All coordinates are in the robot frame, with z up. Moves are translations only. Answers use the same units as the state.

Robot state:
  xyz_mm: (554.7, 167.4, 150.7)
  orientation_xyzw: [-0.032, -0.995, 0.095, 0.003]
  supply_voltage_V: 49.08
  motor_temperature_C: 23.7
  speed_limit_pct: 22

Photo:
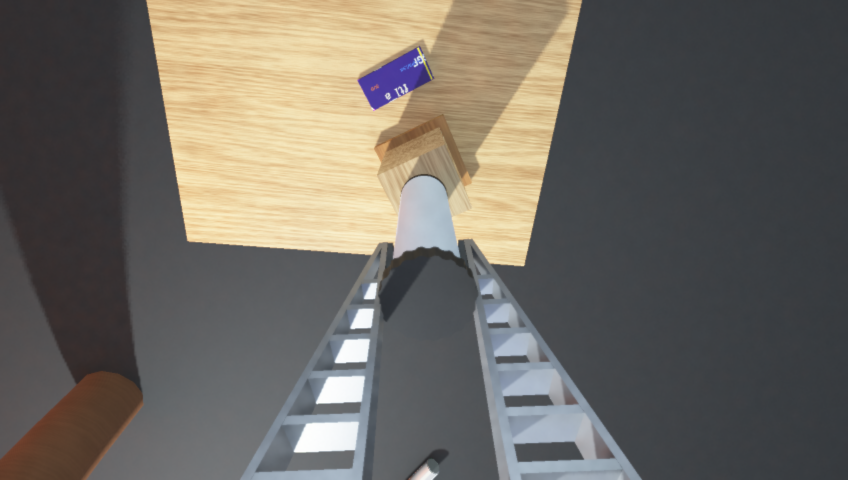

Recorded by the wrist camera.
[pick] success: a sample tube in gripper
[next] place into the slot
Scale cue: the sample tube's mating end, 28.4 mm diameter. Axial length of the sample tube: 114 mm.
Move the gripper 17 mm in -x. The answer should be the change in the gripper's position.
(-17.0, 0.0, 0.0)
